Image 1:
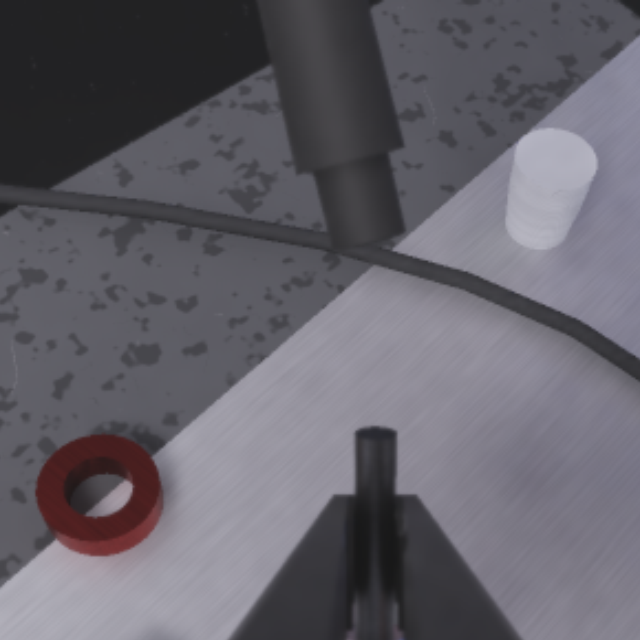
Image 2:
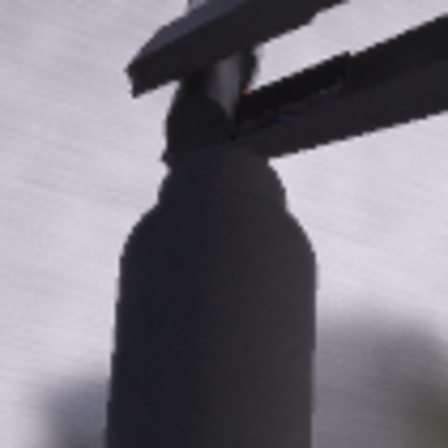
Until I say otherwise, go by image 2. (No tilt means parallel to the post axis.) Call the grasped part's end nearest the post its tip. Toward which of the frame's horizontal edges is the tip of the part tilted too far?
Toward the top edge
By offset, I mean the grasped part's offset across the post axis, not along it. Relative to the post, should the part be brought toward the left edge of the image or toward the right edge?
It should be brought toward the left edge.
